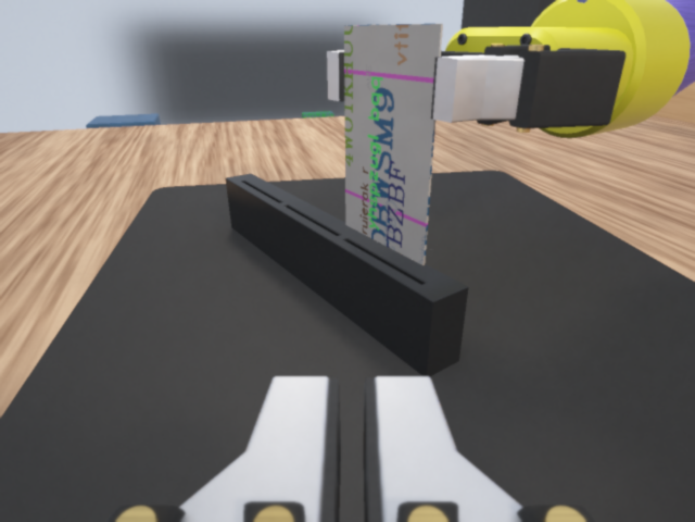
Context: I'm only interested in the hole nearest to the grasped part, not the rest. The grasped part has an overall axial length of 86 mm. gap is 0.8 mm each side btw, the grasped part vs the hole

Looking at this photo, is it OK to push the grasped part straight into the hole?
Yes. It's lined up and straight, so push it straight in.
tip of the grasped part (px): [381, 243]
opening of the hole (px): [381, 258]
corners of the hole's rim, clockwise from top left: [343, 239], [347, 238], [426, 282], [421, 284]
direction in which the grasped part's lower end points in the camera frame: [0.00, 0.89, 0.45]
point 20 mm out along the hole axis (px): [382, 217]
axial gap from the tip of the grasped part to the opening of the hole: 0.76 cm
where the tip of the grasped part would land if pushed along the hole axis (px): [381, 258]
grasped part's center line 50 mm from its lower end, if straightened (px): [384, 127]
